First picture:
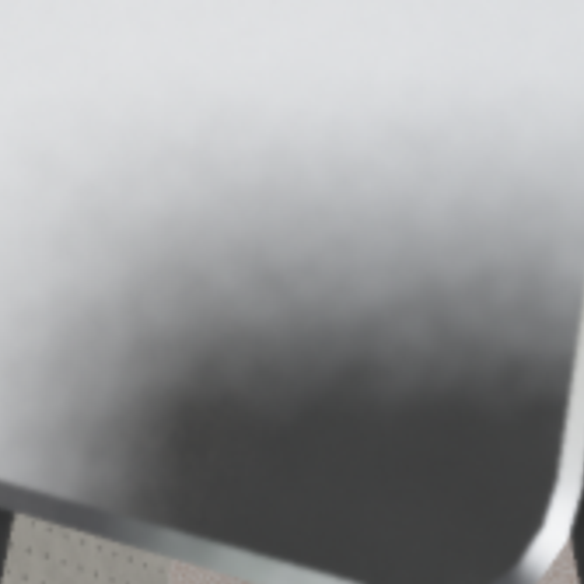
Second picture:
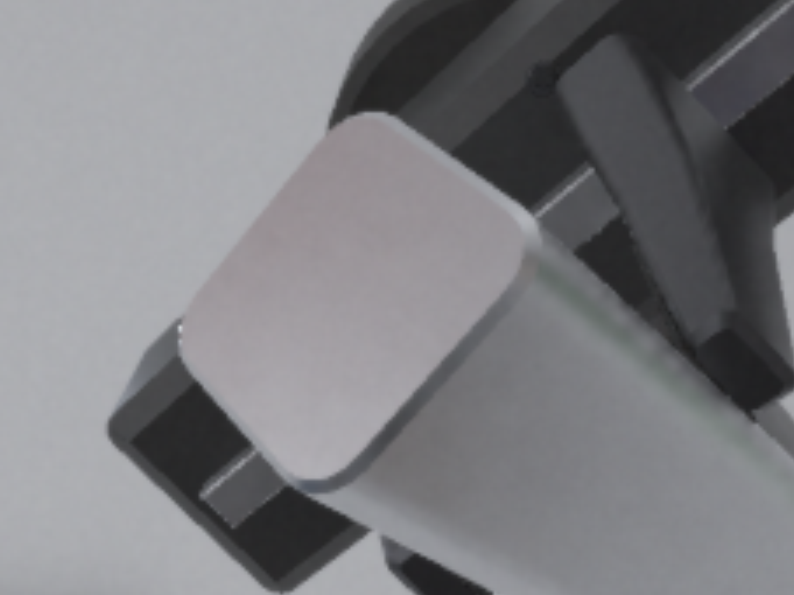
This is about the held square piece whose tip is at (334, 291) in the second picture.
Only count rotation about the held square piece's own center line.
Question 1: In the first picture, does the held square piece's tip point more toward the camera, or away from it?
away
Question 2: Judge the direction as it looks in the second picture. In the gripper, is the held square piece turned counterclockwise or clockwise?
counterclockwise
